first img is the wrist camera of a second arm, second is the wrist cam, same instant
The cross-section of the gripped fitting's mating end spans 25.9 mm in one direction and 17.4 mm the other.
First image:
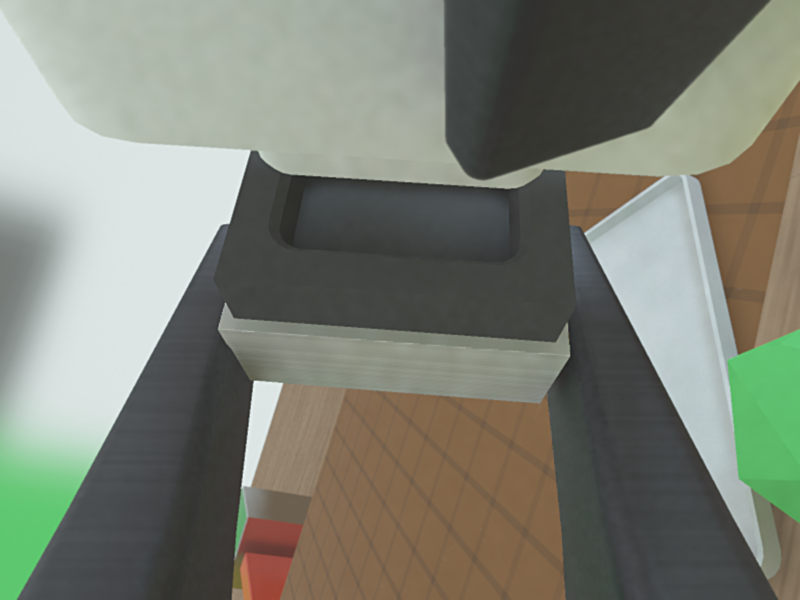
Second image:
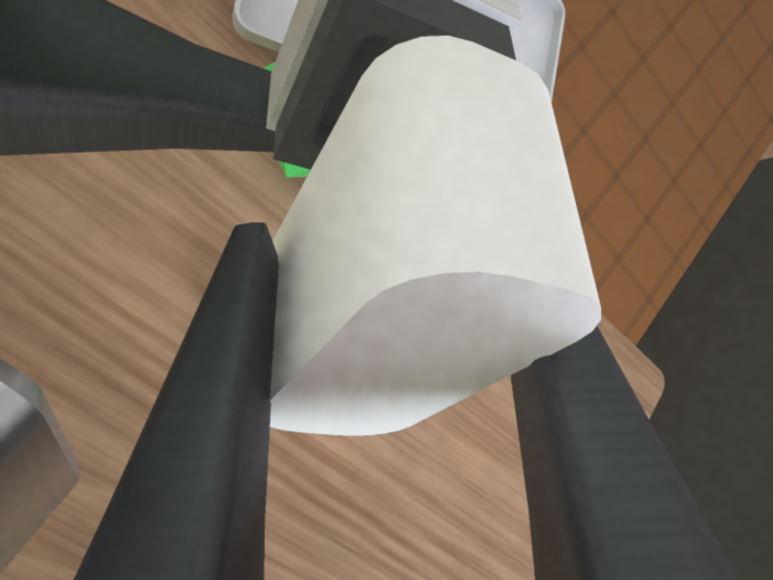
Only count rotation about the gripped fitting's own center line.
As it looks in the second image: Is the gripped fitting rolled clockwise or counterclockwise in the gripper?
clockwise
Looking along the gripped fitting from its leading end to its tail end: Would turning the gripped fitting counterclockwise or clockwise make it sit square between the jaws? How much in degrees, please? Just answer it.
clockwise, 27°
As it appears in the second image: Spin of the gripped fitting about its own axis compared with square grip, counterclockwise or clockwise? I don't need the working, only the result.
clockwise
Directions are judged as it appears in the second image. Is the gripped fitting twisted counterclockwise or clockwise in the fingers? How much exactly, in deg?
clockwise, 27°
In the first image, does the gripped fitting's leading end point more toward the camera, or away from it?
away
